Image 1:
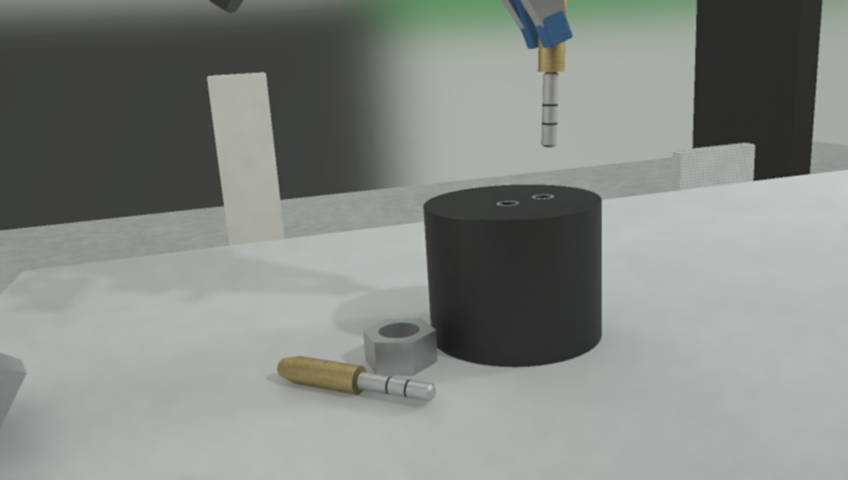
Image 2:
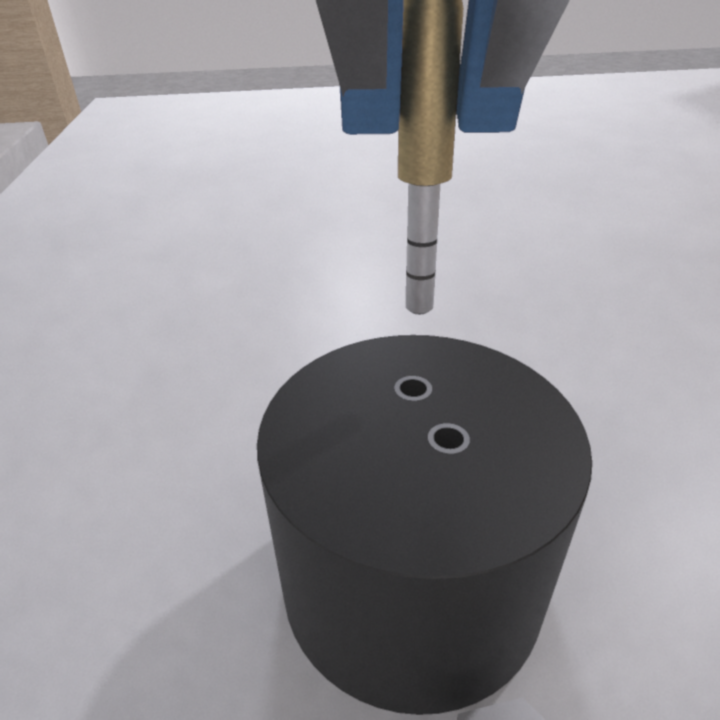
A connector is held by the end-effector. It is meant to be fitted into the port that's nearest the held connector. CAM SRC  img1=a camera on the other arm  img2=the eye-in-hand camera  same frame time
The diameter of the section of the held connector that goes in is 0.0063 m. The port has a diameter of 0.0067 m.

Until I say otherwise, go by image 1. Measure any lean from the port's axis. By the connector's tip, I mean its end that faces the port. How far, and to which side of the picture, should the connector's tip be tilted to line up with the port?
3° to the right

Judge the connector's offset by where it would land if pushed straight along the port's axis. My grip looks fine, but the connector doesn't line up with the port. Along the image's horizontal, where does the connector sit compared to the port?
To the right of it.

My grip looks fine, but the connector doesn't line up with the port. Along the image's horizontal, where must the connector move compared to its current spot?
To the left of it.
